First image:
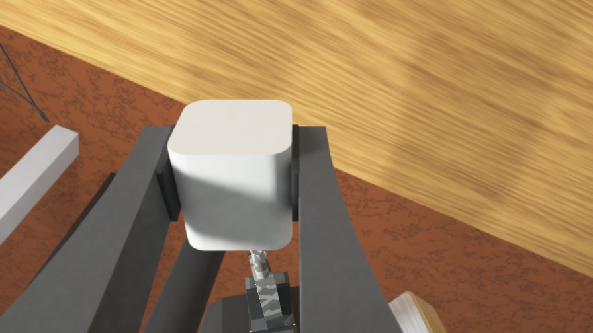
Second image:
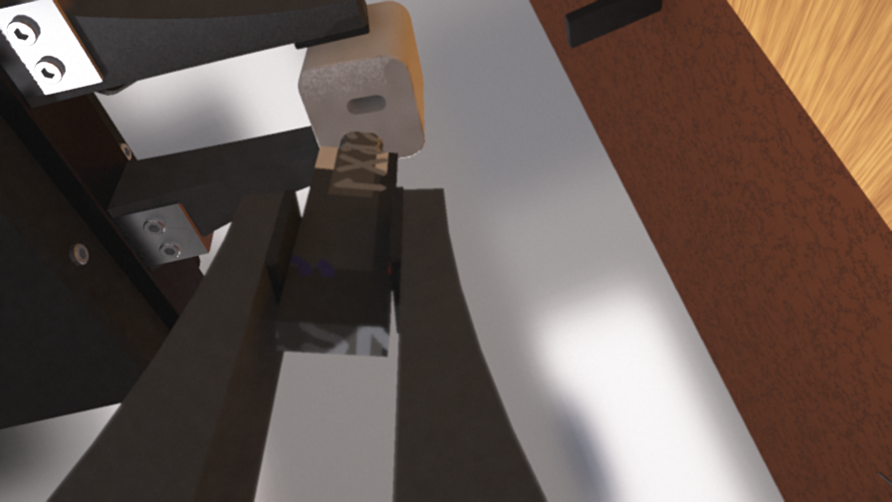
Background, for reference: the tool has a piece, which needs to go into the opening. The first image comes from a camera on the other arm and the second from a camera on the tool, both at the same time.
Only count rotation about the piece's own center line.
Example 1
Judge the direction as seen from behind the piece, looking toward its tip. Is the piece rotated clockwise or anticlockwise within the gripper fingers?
Clockwise

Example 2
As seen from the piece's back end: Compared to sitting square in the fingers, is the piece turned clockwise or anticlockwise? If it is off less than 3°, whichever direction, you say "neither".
Clockwise

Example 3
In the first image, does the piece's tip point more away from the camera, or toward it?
Toward
